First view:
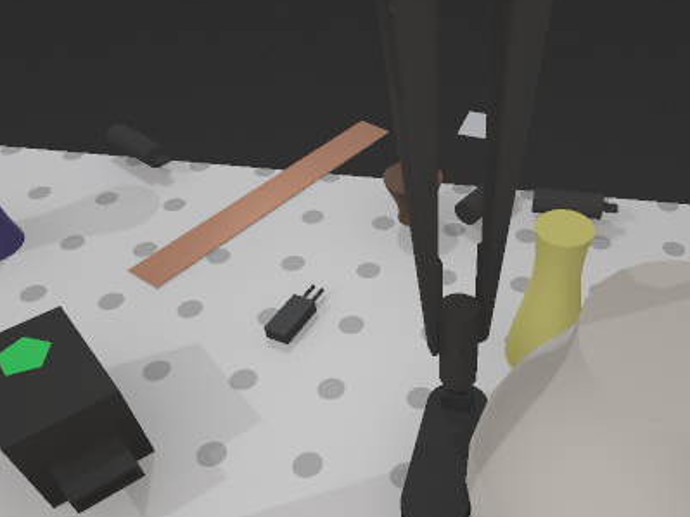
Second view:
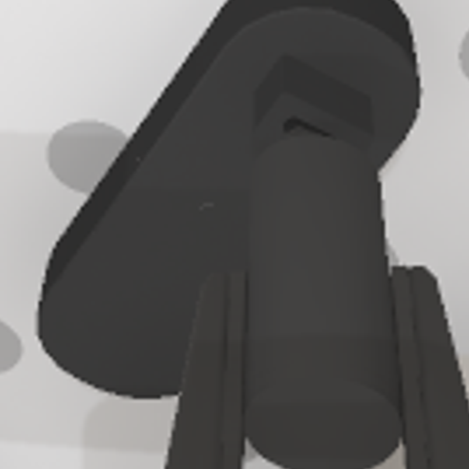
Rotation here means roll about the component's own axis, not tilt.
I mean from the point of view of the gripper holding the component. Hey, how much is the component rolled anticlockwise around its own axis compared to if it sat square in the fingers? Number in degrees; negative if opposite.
-30

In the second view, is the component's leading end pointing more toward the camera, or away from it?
away
